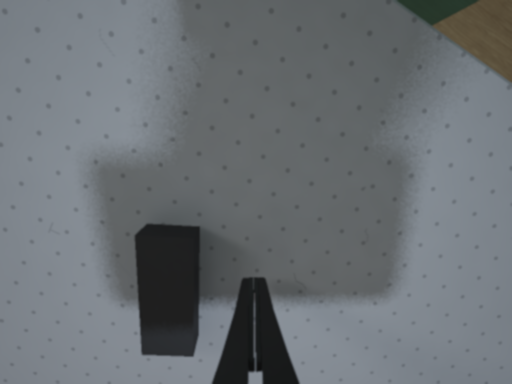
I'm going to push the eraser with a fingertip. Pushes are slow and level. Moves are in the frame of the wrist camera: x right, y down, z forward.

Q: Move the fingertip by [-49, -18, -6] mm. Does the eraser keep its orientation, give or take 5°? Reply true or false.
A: false

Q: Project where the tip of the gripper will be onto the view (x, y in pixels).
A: [140, 245]

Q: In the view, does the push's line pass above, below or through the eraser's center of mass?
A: Above it

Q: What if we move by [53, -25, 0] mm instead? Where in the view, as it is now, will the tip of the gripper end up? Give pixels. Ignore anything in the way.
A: [370, 226]

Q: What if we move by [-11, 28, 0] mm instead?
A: [228, 342]
